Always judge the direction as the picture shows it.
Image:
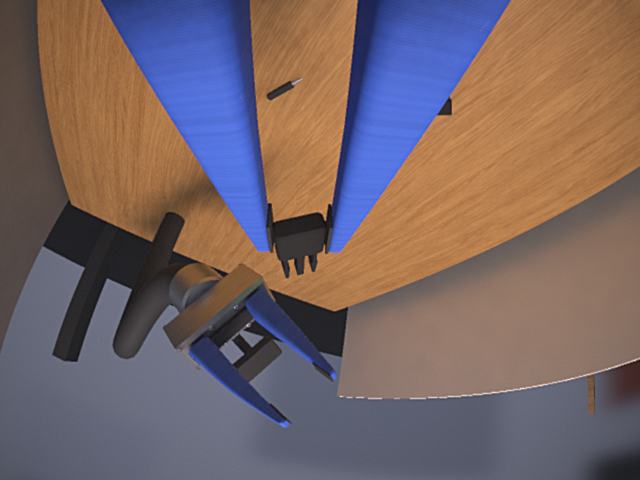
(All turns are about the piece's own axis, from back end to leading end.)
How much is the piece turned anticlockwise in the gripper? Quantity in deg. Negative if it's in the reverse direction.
16
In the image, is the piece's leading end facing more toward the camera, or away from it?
Away
